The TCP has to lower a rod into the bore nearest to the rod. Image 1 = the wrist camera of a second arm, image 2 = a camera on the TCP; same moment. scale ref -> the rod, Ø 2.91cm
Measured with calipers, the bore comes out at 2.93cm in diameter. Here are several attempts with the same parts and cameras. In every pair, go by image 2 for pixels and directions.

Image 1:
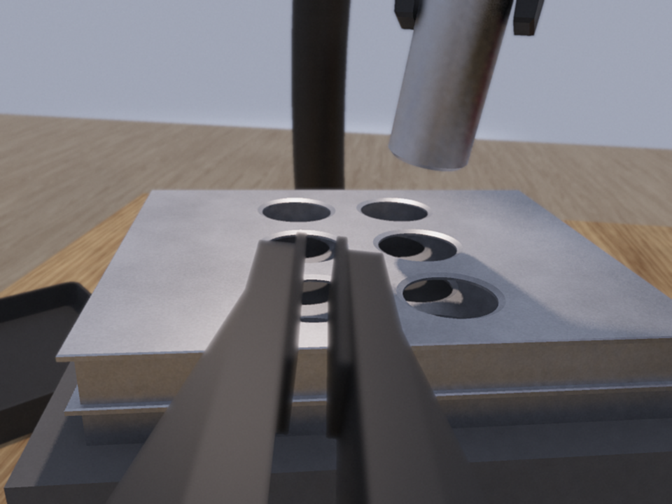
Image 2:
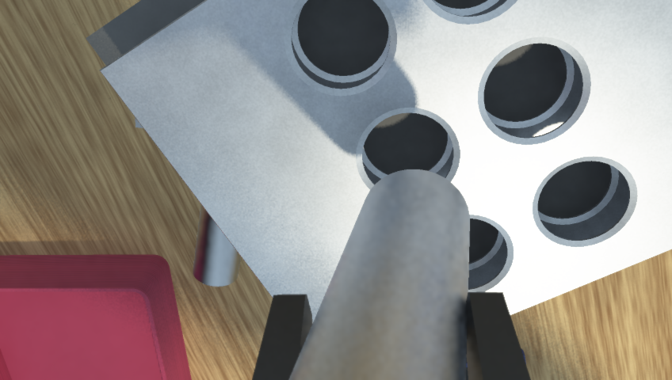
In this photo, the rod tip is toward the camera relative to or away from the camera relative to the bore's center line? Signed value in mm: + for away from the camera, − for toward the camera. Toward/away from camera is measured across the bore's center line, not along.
5

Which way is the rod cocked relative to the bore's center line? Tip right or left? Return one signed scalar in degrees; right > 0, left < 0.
9
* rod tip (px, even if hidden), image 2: (415, 216)
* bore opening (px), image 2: (407, 157)
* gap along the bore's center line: 31 mm

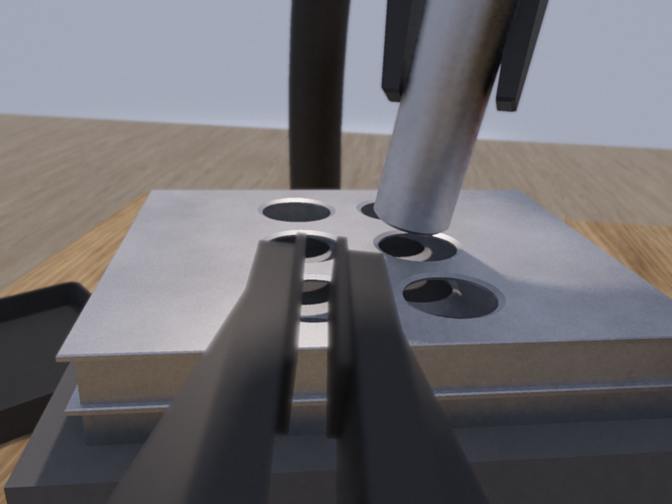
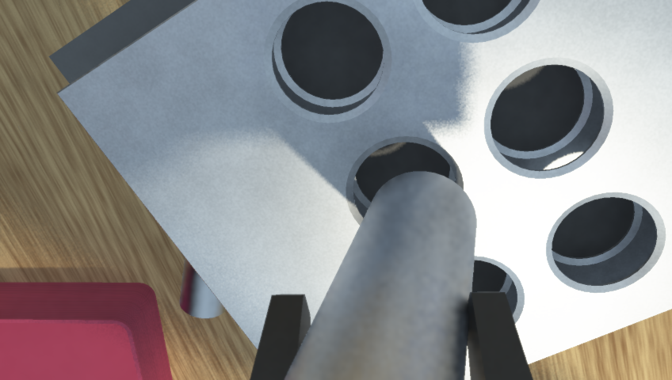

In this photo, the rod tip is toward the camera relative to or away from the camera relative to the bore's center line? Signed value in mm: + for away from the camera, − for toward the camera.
5

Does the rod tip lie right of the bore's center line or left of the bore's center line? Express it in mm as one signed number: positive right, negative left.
4

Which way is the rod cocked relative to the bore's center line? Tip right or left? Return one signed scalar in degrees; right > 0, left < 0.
11
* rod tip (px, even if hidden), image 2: (422, 218)
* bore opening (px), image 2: (404, 192)
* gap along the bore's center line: 7 mm
